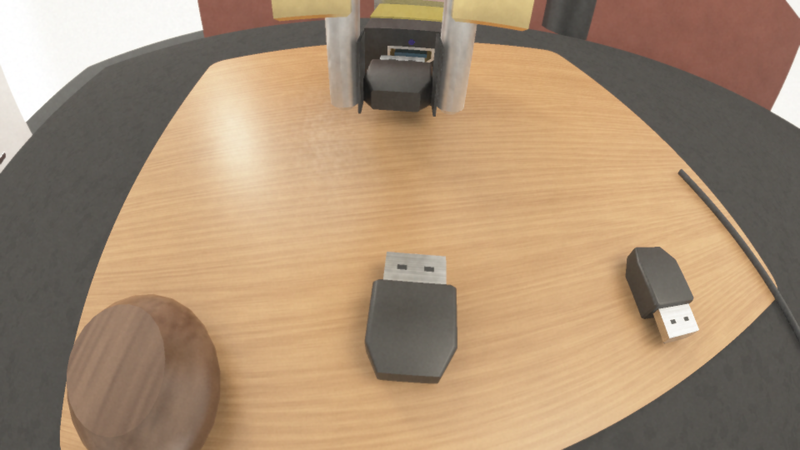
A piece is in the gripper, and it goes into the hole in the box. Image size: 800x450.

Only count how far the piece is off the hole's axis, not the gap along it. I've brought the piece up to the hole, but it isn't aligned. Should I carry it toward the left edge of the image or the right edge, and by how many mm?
The right edge, 2 mm
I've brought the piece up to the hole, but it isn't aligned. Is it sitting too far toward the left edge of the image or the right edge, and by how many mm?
The left edge, 2 mm
